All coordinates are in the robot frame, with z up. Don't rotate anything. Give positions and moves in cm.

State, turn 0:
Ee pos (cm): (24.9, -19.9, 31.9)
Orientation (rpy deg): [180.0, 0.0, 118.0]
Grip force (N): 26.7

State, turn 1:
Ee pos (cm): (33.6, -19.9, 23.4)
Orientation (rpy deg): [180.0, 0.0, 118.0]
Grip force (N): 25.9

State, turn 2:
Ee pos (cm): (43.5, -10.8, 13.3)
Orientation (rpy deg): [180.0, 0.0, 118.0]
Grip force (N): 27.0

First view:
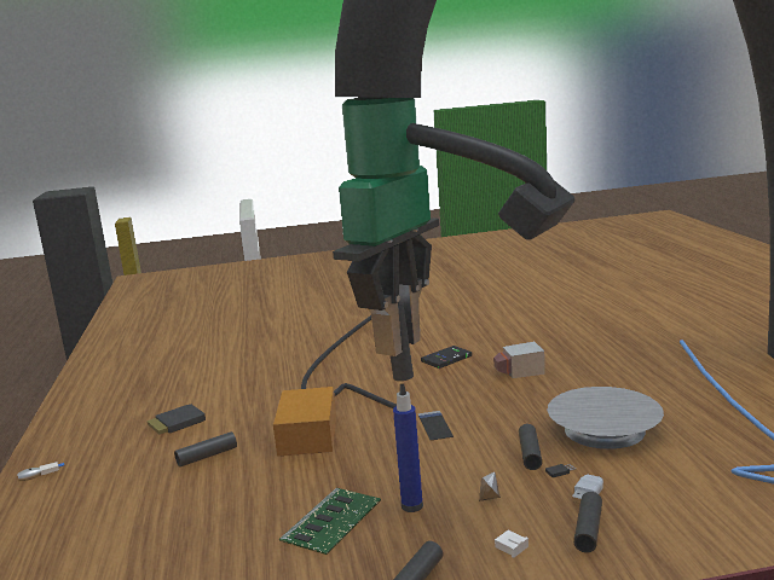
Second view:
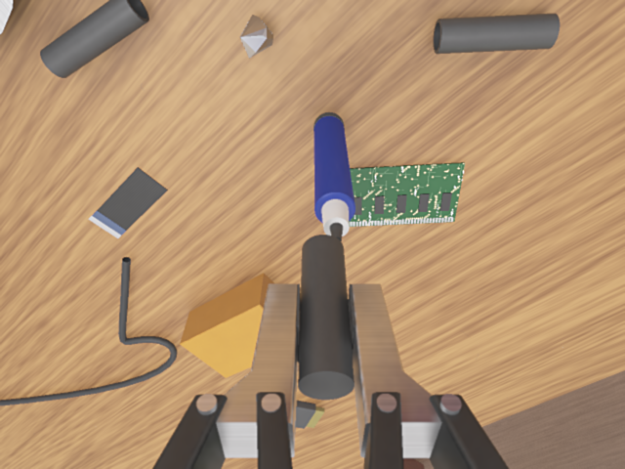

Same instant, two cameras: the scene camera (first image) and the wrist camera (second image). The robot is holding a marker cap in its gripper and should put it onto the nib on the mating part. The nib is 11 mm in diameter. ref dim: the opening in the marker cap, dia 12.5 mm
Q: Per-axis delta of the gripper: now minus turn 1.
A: (9.9, 9.1, -10.1)
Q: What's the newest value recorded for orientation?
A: [180.0, 0.0, 118.0]
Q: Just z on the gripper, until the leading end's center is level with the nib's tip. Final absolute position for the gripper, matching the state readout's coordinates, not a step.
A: (43.5, -10.8, 13.0)
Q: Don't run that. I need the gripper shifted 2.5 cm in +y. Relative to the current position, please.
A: (0.0, 2.5, 0.0)
